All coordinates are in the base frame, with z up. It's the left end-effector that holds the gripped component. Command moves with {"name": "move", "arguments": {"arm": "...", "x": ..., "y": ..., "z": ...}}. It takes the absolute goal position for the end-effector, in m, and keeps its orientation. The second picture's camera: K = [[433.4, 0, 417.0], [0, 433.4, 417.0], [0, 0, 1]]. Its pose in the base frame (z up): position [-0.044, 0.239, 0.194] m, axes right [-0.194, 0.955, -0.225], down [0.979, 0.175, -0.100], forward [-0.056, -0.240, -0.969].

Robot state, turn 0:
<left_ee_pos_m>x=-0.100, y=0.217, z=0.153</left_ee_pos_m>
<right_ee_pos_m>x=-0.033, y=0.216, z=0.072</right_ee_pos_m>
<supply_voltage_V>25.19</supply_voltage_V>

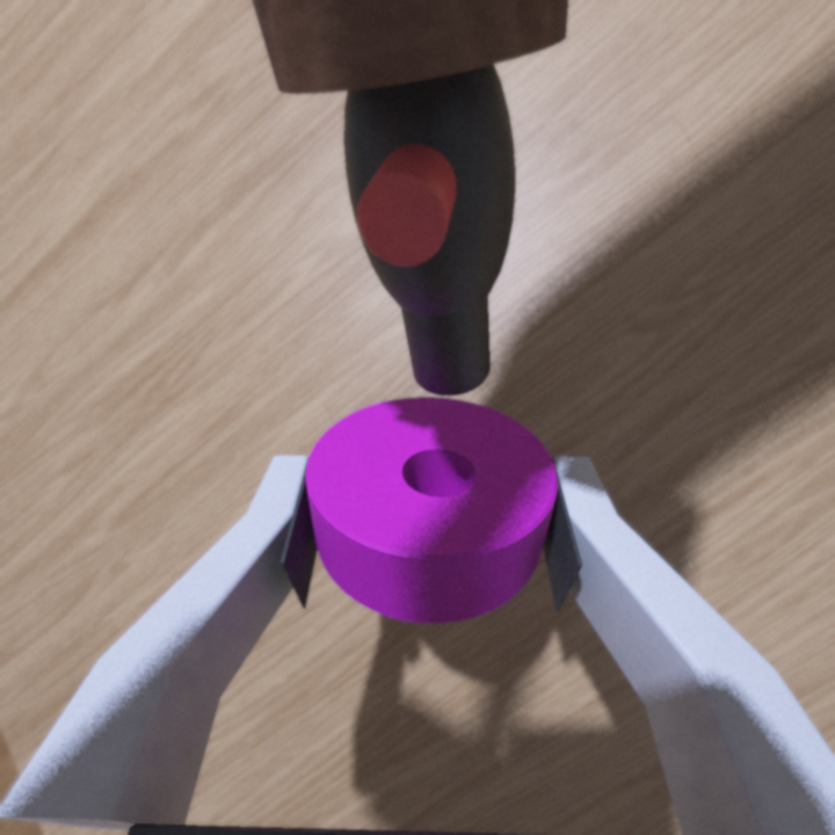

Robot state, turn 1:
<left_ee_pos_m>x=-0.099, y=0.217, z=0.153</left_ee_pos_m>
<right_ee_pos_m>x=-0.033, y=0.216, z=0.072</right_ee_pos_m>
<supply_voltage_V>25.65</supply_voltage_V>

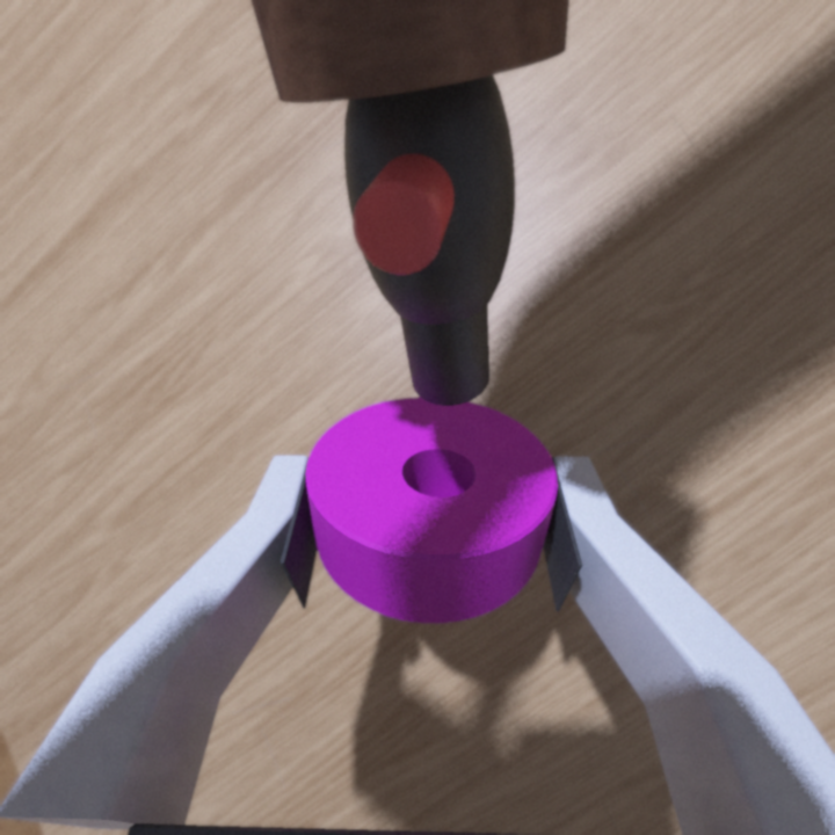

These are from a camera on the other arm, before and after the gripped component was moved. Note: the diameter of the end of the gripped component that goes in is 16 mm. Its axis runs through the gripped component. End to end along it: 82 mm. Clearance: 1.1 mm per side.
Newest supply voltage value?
25.65 V

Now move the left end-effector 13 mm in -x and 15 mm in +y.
{"name": "move", "arguments": {"arm": "left", "x": -0.112, "y": 0.232, "z": 0.153}}
